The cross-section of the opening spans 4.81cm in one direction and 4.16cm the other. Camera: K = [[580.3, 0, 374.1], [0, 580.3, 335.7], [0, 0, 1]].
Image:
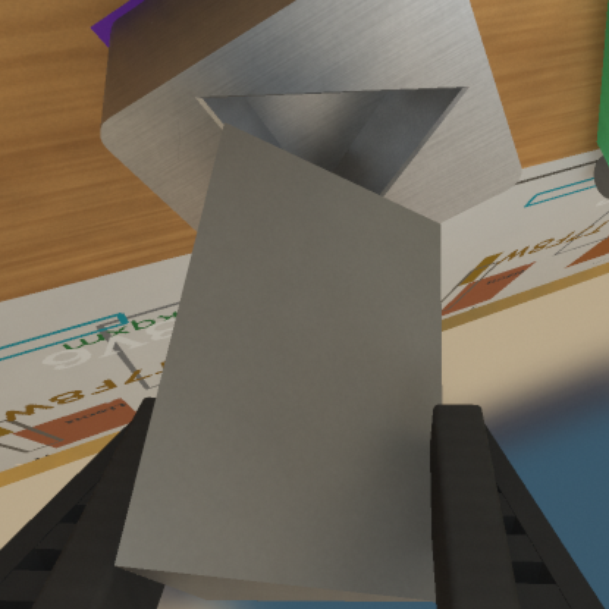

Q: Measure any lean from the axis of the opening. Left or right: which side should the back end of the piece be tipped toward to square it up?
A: Right

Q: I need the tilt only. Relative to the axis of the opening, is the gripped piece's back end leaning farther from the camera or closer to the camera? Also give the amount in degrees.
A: 6° farther

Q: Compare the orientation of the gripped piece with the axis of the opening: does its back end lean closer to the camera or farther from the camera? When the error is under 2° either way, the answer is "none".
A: Farther

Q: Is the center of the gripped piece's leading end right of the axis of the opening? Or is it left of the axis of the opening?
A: Left

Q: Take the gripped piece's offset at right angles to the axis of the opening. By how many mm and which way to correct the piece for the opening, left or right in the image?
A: 7.3 mm right

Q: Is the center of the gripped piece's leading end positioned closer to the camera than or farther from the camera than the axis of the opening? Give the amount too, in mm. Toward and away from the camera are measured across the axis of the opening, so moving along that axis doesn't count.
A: 1.5 mm closer

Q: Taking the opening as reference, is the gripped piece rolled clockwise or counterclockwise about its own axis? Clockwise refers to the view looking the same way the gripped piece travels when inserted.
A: Clockwise
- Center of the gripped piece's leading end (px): (311, 216)
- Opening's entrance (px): (336, 159)
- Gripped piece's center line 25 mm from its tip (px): (295, 336)
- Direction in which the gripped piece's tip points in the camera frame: [0.05, -0.87, 0.48]

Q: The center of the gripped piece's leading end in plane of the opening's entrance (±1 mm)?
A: No
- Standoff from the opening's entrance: 16.0 mm
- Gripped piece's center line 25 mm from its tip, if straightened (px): (334, 322)
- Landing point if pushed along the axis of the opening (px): (299, 162)
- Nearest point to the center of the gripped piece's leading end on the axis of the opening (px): (351, 212)
